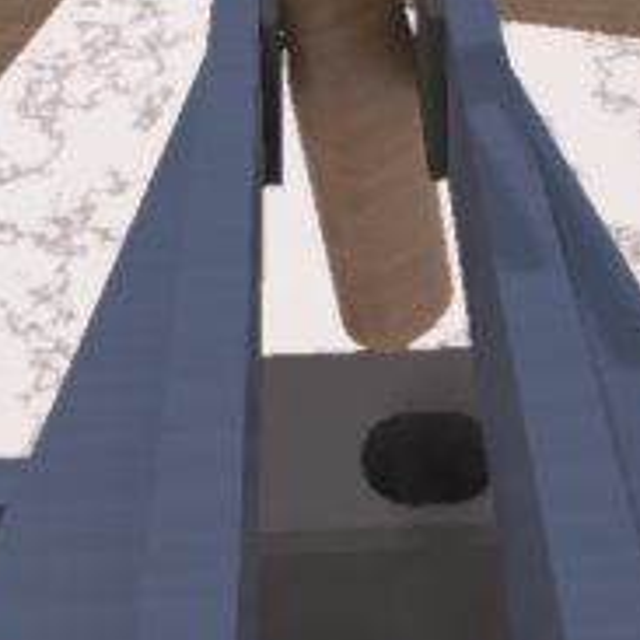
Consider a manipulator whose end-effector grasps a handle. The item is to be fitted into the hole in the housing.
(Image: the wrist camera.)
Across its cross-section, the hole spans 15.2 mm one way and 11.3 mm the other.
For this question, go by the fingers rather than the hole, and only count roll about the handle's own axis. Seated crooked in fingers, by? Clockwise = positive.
-29.4°

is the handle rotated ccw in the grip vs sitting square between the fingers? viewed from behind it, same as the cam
yes

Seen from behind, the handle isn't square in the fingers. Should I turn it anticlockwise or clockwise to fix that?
clockwise

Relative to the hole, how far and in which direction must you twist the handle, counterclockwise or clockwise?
Twist it 29.1° clockwise.

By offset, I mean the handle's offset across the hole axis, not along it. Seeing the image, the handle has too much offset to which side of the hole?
The left

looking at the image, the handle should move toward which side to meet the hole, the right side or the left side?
the right side

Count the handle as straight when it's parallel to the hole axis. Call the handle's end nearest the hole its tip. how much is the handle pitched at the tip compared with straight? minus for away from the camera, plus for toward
-6.3°

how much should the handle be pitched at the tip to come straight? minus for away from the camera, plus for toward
+6.3°

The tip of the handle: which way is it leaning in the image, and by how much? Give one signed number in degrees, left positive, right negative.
-6.0°

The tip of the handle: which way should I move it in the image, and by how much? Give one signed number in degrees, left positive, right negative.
6.0°

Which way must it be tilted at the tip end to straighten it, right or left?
left

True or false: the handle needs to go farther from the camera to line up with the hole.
True

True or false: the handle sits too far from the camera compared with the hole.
False
